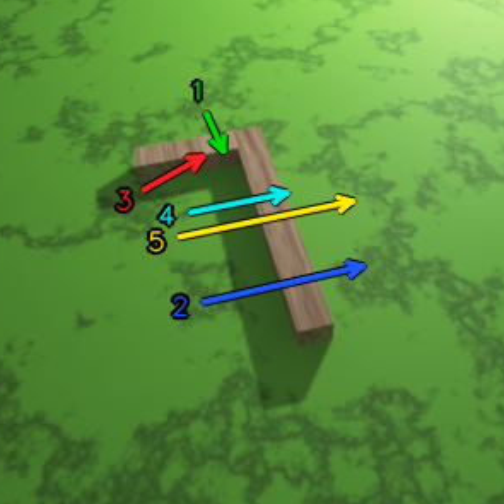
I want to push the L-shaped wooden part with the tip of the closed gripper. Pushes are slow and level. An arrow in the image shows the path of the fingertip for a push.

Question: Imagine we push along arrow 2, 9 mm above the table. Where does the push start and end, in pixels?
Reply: From (203, 302) to (362, 266)

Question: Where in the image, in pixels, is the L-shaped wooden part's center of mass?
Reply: (247, 199)

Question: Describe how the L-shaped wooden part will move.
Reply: It slides, and turns counterclockwise by about 25° (seen from above).
